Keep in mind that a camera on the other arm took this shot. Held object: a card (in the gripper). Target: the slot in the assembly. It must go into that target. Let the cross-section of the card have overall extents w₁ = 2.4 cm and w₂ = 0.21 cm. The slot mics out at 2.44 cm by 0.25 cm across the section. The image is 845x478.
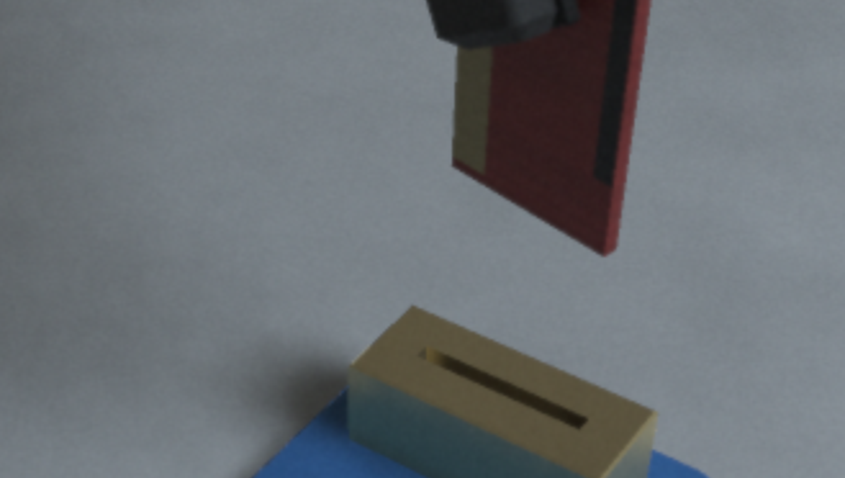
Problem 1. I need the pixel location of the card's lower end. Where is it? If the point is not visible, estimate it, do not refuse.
(530, 207)

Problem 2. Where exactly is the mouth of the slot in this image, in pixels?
(500, 386)

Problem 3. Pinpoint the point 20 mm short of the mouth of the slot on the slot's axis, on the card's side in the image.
(510, 263)

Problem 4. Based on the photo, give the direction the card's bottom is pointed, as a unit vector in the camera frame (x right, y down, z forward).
[0.01, 0.75, 0.66]

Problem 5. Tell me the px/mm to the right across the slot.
7.8

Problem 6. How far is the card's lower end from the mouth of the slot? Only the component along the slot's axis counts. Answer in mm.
29.0 mm

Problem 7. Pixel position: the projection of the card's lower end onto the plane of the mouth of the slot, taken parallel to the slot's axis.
(514, 392)

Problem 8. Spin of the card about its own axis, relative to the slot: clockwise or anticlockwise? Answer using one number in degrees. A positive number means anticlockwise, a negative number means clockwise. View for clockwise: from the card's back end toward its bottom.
-13

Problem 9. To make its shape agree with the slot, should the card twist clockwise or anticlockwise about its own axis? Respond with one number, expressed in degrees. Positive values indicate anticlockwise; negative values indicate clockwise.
13

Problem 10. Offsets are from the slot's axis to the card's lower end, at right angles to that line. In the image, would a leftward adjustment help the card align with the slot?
Yes

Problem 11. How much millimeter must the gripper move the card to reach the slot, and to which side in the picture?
1.8 mm to the left

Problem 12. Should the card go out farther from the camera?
Yes

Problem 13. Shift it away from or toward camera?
Away
